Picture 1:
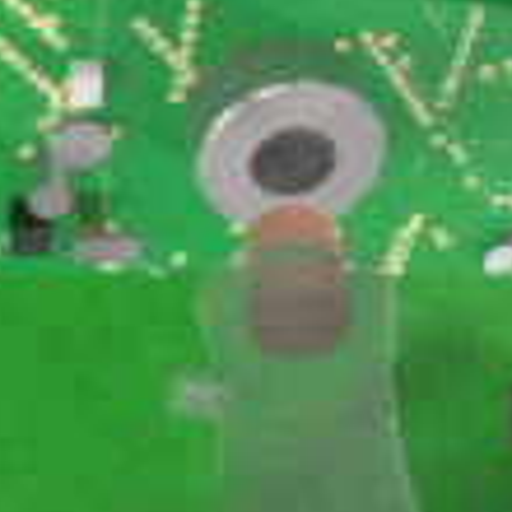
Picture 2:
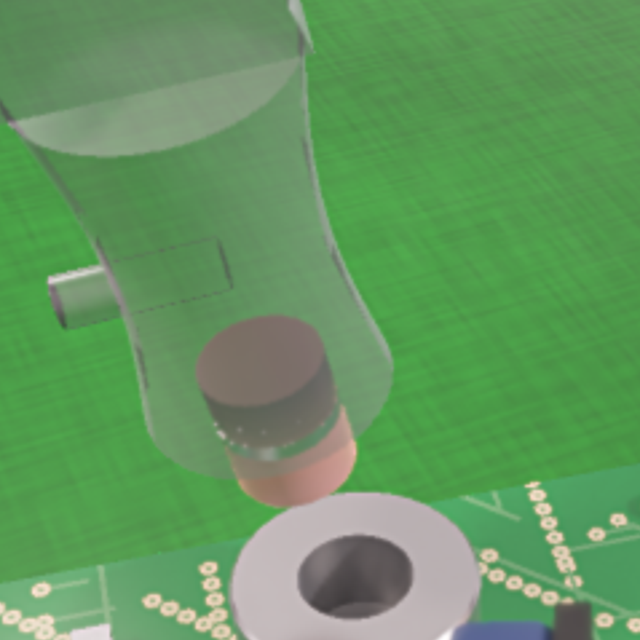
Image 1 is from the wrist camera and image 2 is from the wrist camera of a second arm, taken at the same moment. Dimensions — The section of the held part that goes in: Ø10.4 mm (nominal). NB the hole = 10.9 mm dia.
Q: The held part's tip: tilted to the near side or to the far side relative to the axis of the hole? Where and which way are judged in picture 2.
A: far side
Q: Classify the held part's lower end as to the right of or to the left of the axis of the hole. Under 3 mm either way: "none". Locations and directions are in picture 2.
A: left
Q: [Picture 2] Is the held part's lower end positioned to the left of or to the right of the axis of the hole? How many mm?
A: 4.0 mm left
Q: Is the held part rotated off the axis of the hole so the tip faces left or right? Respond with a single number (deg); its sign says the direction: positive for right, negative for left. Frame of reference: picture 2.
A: 9
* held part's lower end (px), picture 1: (291, 238)
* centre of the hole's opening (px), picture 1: (293, 162)
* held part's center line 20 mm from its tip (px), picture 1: (303, 383)
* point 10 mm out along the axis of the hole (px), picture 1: (314, 217)
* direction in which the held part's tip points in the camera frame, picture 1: [0.00, -0.86, 0.51]
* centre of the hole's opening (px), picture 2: (355, 576)
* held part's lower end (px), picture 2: (297, 463)
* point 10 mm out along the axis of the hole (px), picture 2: (348, 500)
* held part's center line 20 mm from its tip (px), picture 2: (235, 292)
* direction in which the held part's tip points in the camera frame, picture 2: [0.07, 0.64, 0.76]
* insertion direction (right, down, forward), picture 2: [-0.07, 0.71, 0.70]
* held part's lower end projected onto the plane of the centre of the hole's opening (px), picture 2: (311, 577)
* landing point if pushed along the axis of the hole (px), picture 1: (263, 155)
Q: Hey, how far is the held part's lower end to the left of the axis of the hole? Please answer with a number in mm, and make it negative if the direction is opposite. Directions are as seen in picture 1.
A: 3.1
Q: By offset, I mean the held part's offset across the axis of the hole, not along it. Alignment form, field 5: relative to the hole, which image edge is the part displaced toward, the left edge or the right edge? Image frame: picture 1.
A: Left edge
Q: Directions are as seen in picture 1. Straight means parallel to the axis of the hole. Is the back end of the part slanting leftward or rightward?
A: It slants leftward.
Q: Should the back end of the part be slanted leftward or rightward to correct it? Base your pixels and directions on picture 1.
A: It should be slanted rightward.
